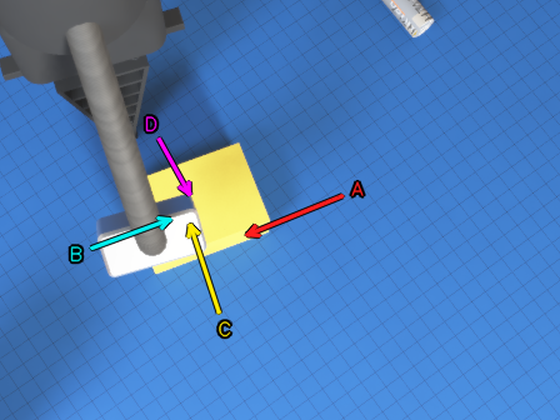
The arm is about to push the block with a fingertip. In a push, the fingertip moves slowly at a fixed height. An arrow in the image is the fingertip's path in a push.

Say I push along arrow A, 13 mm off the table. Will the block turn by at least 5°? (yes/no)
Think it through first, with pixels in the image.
The push goes from (341, 196) to (247, 234).
In the image, it goes mostly left.
The center of mass is at (196, 209).
The push's line passes below the center of mass.
Pushing left, below the center of mass, turns it clockwise.
Answer: yes
